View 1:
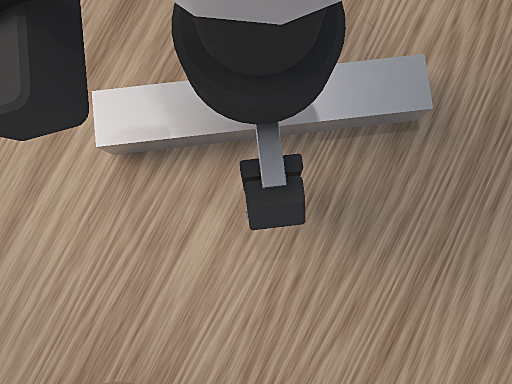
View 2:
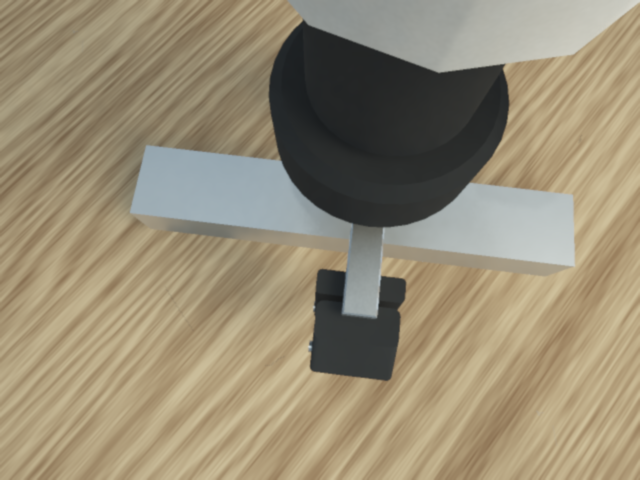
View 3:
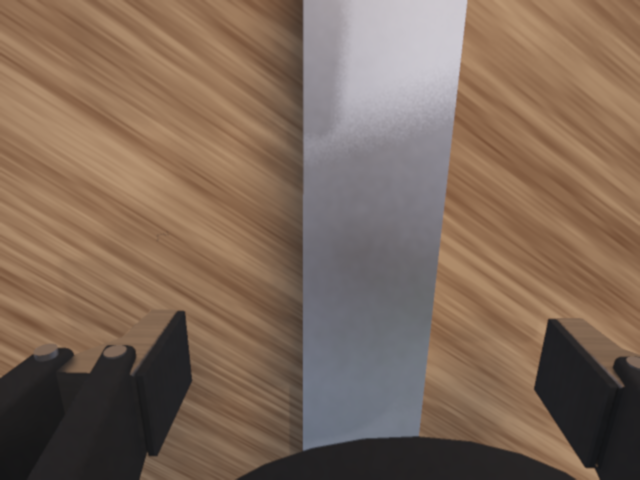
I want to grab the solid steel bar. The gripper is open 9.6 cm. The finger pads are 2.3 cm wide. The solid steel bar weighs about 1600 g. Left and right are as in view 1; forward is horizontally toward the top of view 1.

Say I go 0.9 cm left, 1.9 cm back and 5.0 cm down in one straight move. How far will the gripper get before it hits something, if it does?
About 3.5 cm
